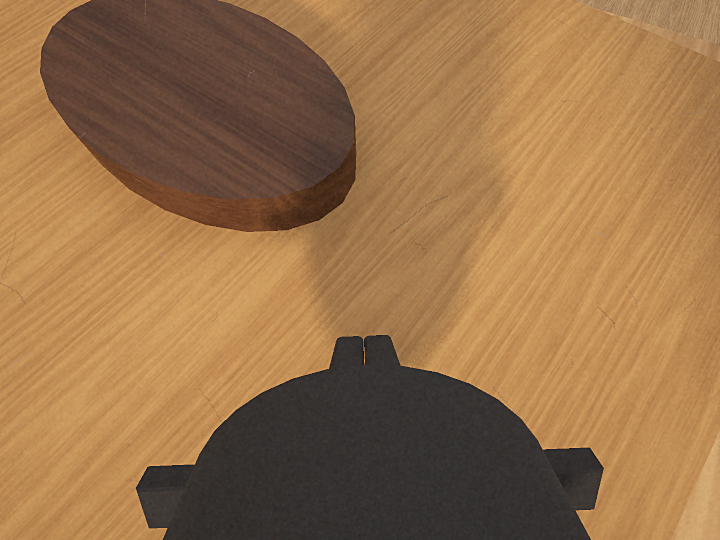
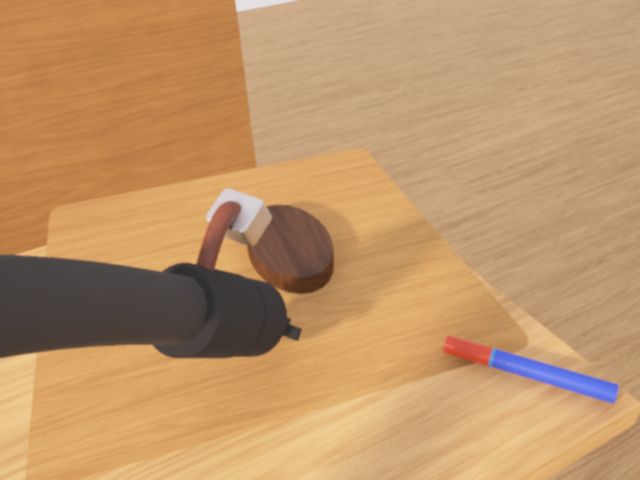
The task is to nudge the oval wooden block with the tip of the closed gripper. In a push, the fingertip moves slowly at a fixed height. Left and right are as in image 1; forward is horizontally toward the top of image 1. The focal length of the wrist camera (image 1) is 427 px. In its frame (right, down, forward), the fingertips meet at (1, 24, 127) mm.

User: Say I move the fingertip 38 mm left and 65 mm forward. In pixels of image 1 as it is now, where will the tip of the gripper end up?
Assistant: (258, 175)

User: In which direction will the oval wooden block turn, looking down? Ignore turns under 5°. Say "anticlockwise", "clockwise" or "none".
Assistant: none
